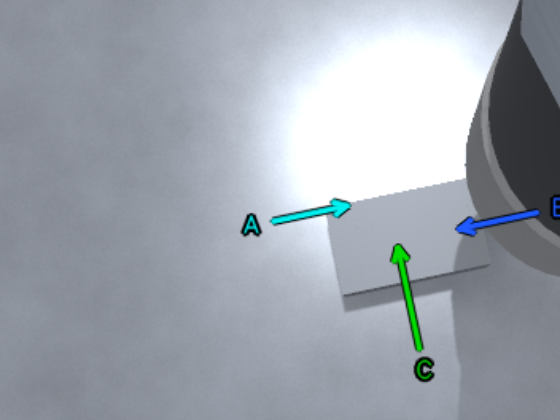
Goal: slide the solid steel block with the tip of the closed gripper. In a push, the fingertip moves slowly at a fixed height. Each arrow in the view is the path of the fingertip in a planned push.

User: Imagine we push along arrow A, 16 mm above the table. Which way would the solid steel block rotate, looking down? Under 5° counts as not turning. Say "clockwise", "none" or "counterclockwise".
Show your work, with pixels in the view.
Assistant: The push goes from (273, 221) to (347, 205).
In the view, it goes mostly right.
The center of mass is at (407, 238).
The push's line passes above the center of mass.
Pushing right, above the center of mass, turns it clockwise.
Answer: clockwise
